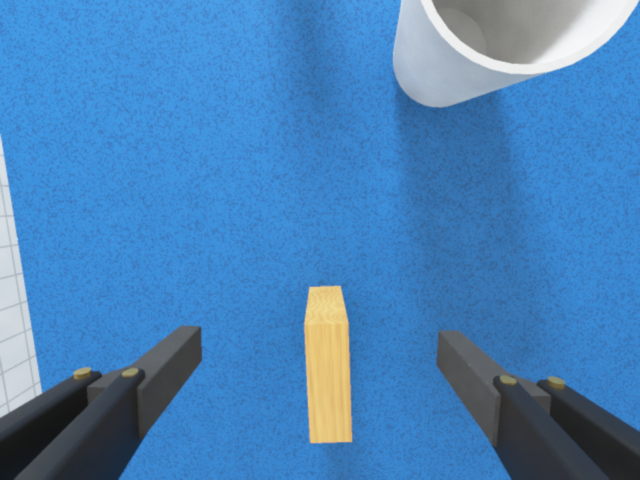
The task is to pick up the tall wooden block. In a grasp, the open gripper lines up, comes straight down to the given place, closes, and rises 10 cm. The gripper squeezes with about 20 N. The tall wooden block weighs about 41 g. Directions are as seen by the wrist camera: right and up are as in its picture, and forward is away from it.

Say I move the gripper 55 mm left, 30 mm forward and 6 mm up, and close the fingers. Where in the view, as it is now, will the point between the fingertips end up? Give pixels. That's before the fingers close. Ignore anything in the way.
(218, 318)

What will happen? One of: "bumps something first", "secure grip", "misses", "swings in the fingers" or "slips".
bumps something first
